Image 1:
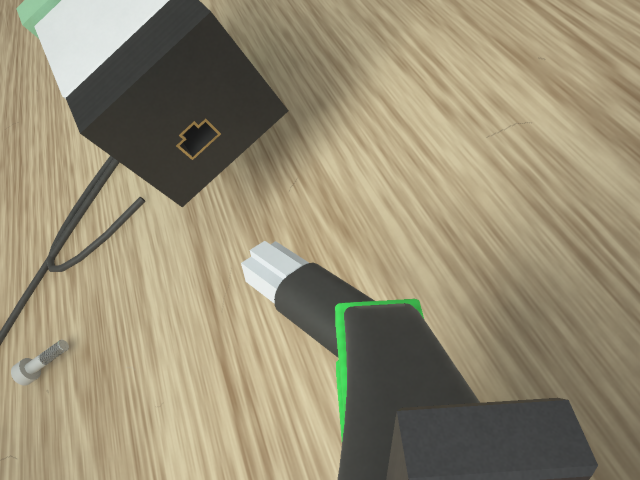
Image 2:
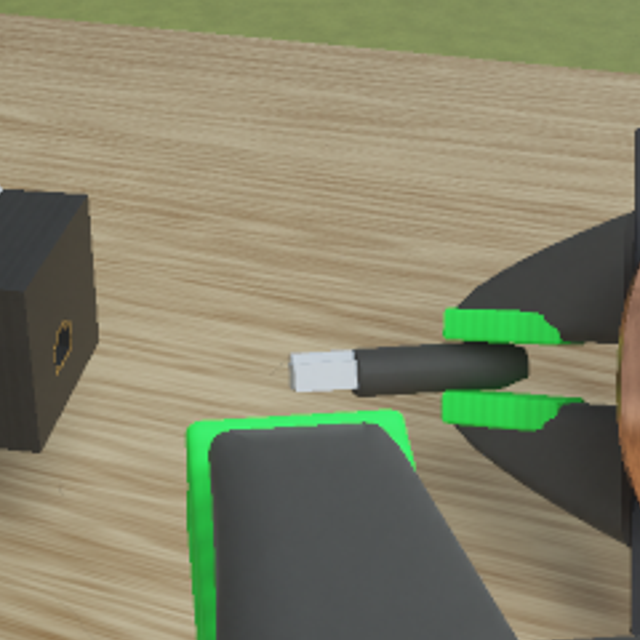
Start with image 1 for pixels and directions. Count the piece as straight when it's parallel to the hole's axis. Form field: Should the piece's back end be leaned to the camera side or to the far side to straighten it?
The back end should be leaned 3.4° to the far side.
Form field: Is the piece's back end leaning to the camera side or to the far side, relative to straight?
The back end leans 3.4° to the camera side.
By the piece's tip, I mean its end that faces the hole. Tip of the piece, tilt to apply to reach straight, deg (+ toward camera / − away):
3.4°
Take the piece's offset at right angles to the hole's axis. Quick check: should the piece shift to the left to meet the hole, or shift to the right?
It should shift to the right.
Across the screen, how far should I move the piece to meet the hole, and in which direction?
5.0 mm to the right
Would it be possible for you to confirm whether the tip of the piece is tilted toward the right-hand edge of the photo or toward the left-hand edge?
It is tilted toward the left-hand edge.
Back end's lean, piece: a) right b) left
a
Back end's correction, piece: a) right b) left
b
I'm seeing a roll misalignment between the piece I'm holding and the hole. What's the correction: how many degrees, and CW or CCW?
30.2° CCW
